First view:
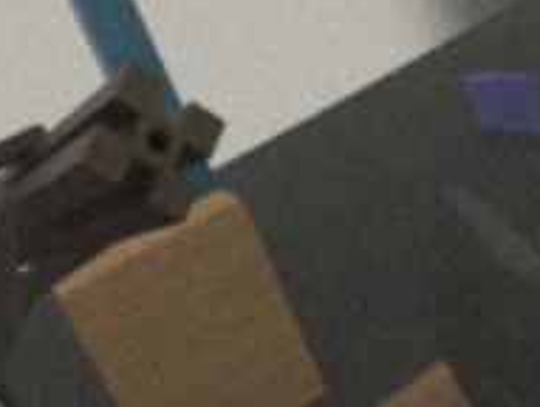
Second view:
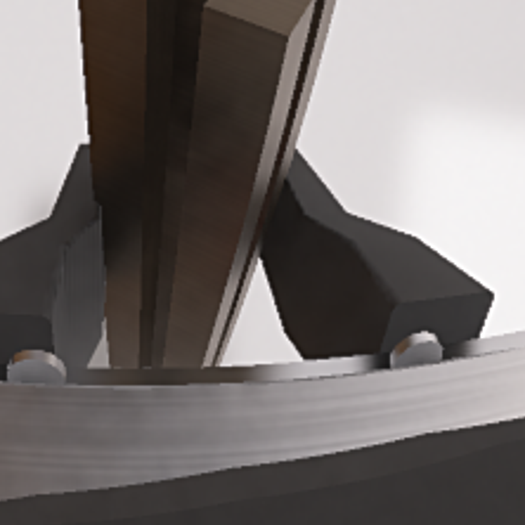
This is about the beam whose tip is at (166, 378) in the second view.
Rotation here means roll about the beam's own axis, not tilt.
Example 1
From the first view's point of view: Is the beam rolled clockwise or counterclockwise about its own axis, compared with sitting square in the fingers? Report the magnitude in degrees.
Counterclockwise, 32°

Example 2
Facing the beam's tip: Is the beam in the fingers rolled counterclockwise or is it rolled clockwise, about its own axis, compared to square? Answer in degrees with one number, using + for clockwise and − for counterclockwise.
-32

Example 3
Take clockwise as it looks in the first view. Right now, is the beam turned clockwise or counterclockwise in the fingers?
Counterclockwise
